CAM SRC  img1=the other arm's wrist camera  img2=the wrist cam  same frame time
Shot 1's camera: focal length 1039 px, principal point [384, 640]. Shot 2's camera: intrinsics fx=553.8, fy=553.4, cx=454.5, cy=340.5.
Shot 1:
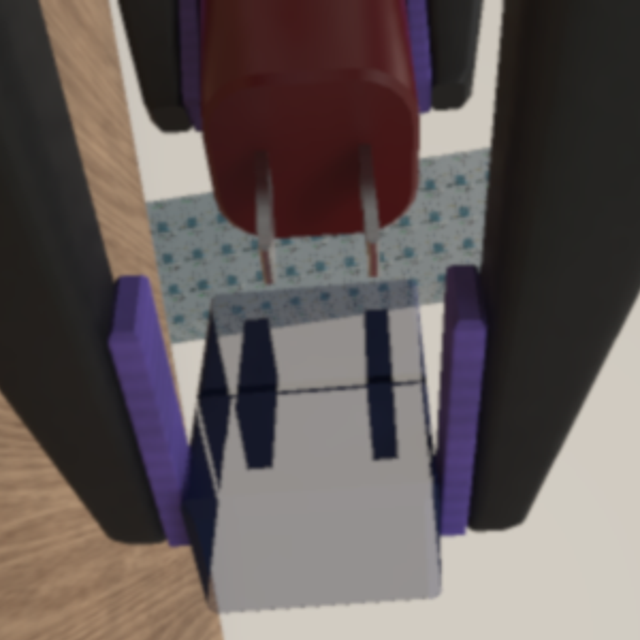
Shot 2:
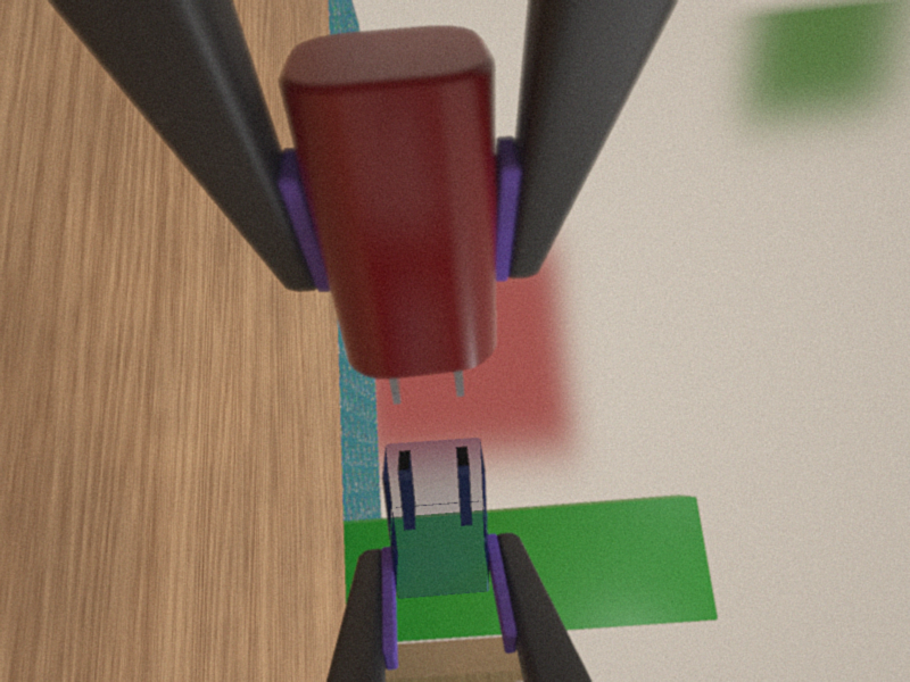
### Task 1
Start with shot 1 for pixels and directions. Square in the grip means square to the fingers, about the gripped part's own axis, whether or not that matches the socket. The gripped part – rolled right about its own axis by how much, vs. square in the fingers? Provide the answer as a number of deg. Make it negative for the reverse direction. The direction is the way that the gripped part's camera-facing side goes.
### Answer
+3
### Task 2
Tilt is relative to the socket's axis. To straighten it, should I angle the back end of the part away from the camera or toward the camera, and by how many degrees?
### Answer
Away from the camera, 18 degrees
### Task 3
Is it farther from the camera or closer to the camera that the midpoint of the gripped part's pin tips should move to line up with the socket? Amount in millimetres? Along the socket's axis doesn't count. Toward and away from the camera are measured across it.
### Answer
Farther, 0.3 mm
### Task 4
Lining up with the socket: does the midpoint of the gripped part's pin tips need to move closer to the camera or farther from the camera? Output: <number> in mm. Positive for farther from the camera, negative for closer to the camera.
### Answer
+0.3
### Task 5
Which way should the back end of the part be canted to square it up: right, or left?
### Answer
It should be canted right.
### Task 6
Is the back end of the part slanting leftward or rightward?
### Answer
It slants leftward.
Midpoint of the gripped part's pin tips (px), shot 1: [320, 264]
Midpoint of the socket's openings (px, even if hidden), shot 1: [320, 344]
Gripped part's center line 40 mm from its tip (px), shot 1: [305, 35]
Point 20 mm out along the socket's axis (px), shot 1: [321, 253]
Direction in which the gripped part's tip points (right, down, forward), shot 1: [0.08, 0.91, -0.40]
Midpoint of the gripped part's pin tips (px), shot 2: [428, 390]
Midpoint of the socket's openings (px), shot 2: [433, 458]
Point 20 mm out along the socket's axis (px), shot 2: [427, 375]
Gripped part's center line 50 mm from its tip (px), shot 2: [398, 152]
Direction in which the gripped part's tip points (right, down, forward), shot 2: [0.05, 0.74, 0.67]
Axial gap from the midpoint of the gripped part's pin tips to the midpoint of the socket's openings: 16.9 mm
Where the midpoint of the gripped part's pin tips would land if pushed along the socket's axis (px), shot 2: [433, 459]
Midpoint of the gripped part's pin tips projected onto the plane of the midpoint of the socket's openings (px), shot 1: [319, 342]
